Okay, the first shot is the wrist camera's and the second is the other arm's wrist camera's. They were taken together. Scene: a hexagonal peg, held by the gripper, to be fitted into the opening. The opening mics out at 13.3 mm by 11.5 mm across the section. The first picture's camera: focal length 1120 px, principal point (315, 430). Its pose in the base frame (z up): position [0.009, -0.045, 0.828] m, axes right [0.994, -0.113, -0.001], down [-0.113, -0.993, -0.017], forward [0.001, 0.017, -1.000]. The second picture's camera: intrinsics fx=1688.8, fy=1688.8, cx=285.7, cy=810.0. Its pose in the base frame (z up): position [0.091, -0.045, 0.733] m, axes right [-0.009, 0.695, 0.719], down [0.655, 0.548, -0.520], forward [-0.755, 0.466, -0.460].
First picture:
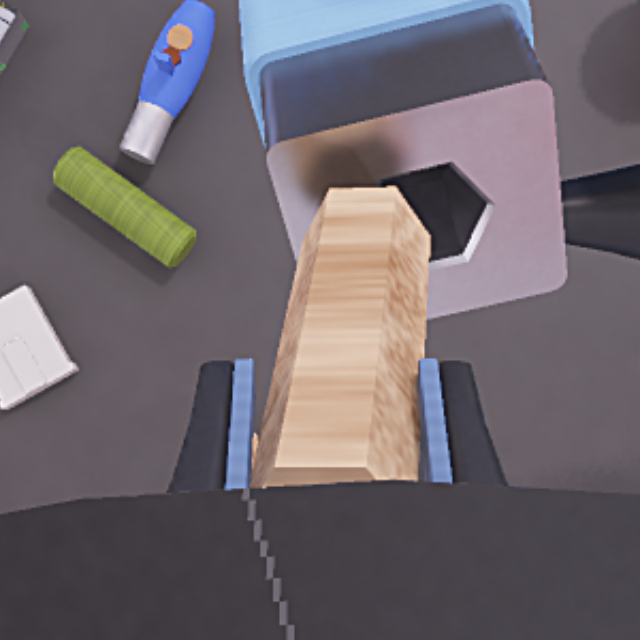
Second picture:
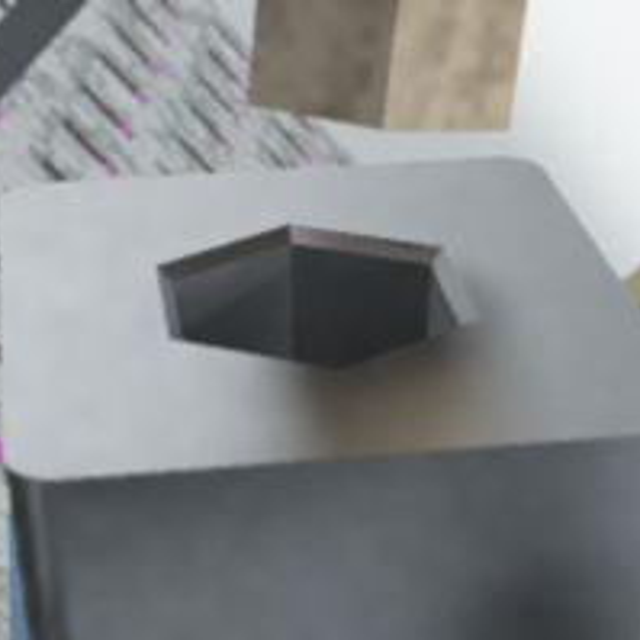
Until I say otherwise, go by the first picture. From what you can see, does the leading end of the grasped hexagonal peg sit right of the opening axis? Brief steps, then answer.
Tip at (366, 238), opening at (425, 221)
Gap along the axis ≈ 5.3 mm
Pushed straight in, it lands at (360, 207)
Its miss has a component of 60.5 px left
Scale that way ≈ 9.83 px/mm
Offset = 60.5 / 9.83 = 6.2 mm
Answer: no

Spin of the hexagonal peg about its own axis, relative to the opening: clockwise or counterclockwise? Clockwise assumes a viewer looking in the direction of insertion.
clockwise

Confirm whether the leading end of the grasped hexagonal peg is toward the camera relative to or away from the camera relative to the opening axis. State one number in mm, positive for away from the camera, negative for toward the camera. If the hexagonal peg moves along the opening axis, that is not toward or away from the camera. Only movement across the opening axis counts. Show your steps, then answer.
The first picture: tip at (366, 238), opening at (425, 221)
The second picture: tip at (374, 106), opening at (313, 291)
Let g be the gap along the axis, d the offset away from the first picture's camera, and s the offset to the right in the first picture
s ≈ -6.2 mm
In the first picture it looks 0.0 mm out along the axis: 0.59 g + 0.81 d + 0.04 s = 0.0
In the second picture it looks 7.5 mm out along the axis: 0.91 g - 0.06 d - 0.4 s = 7.5
Solving: g = 5.3 mm, d = -3.5 mm
Answer: -3.5

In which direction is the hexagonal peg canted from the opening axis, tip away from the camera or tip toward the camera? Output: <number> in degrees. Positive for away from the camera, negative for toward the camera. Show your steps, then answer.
Tip at (366, 238)
30 mm back along its center line: (339, 434)
If it were straight, that would be at (408, 460)
The difference has a component of 34.5 px toward the camera
At about 8.75 px/mm, that's 34.5 / 8.75 = 3.9 mm
Its rear end leans asin(3.9 / 30) = 7° that way, so its tip points away from the camera
Answer: 7

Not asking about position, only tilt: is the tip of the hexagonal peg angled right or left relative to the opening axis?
right
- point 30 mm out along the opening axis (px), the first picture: (478, 427)
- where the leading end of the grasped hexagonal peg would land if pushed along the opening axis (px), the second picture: (371, 228)

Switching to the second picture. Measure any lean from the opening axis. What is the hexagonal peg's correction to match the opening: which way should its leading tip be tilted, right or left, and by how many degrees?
Right, 6 degrees

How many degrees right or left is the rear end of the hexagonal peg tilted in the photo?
6° right.
